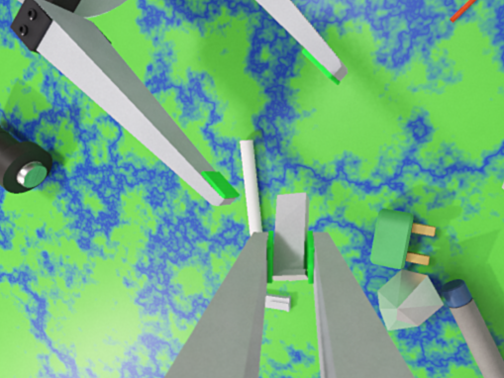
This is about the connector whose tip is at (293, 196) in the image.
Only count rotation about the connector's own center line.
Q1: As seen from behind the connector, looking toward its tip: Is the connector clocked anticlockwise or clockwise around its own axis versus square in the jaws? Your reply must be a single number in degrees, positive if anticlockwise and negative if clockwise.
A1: 17
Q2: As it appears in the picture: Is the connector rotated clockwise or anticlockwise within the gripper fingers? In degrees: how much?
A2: anticlockwise, 17 degrees
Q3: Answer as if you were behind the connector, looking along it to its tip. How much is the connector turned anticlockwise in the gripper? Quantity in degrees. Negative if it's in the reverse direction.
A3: 17
